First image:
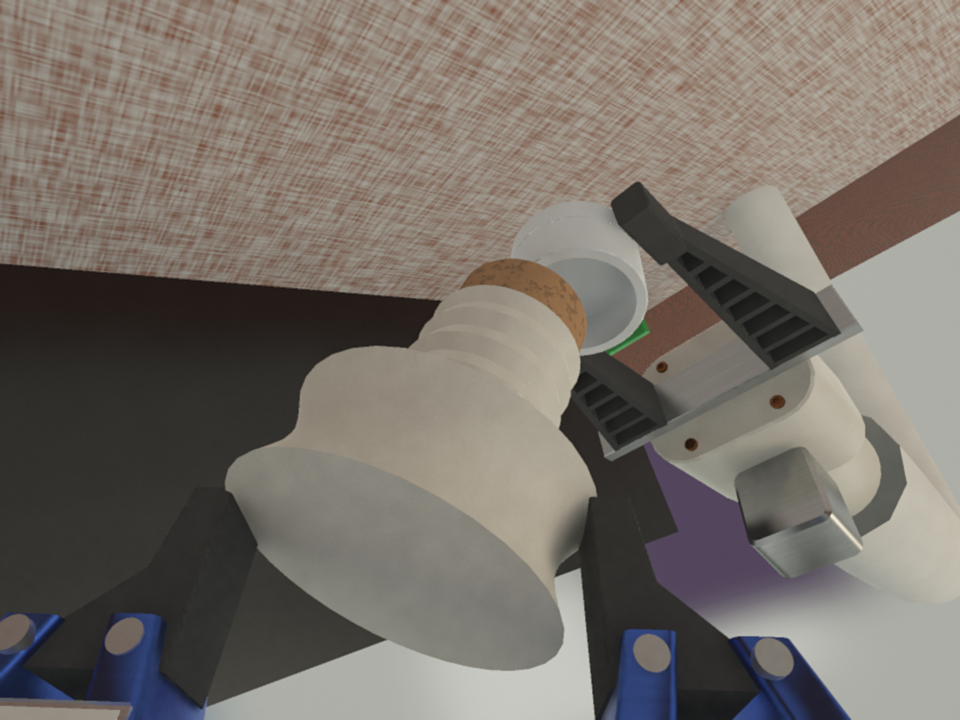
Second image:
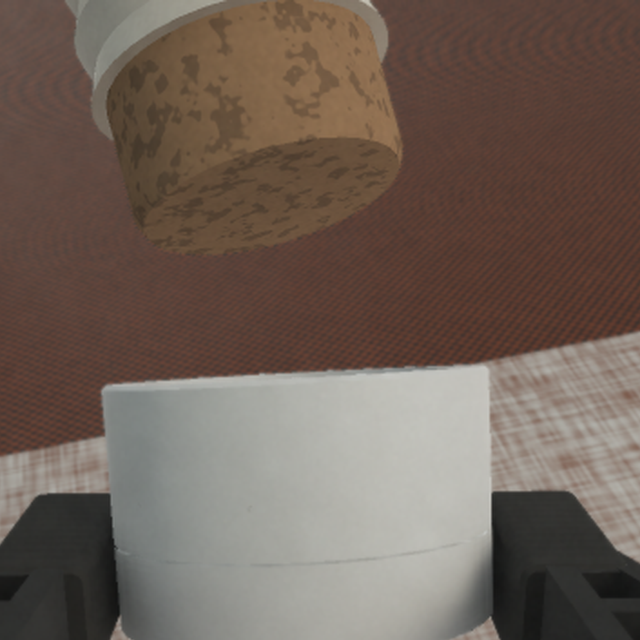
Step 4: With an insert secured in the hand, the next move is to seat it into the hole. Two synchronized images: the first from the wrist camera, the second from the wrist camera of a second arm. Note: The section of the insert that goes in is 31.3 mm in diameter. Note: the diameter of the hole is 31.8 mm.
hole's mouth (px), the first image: (577, 306)
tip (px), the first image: (523, 312)
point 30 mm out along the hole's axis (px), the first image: (582, 385)
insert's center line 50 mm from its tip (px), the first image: (436, 476)
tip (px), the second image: (272, 201)
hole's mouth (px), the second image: (294, 375)
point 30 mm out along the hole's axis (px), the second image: (277, 51)
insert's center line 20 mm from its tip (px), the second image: (228, 34)
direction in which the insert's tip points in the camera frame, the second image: [0.25, 0.97, -0.04]
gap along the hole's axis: 19.2 mm
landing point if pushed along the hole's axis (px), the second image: (281, 373)
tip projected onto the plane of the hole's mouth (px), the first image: (524, 266)
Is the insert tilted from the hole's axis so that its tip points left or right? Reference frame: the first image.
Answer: right
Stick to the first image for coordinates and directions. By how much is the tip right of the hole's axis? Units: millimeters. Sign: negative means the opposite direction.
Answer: -13.6
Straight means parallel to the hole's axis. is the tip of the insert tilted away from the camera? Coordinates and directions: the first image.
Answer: yes
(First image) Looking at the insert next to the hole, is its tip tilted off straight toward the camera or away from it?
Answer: Its tip is tilted off away from the camera.
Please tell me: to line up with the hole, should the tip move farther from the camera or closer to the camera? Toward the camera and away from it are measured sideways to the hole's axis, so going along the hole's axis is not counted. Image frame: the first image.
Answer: farther
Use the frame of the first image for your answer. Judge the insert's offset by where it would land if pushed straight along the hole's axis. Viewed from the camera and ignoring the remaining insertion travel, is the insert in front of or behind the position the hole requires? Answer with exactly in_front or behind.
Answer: in_front
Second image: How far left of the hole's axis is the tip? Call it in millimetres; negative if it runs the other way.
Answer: +1.4
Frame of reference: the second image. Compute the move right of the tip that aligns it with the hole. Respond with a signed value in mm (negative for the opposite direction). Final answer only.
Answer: +1.4
